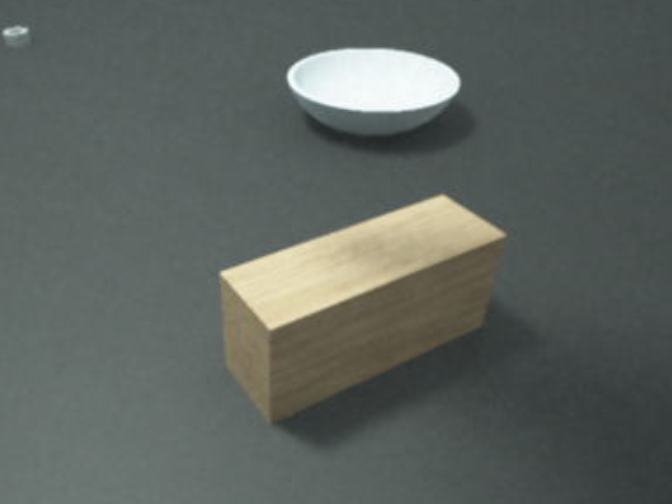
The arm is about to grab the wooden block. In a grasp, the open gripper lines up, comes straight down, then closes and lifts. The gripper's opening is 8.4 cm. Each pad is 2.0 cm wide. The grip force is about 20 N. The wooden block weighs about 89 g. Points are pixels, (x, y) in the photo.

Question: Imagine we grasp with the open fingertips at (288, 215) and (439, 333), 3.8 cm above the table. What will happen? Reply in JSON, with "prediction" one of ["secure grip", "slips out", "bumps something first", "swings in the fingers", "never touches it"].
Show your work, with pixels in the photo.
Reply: Way in: clear.
The fingers overlap it by 0.7 cm from their tips.
Width at the pads: 3.3 cm
Once gripped, the pads press on it head-on.
Weight: about 89 g
Center of mass: (362, 301), 0.3 cm horizontally from the middle of where it's gripped
The pads can hold that.
Answer: {"prediction": "secure grip"}
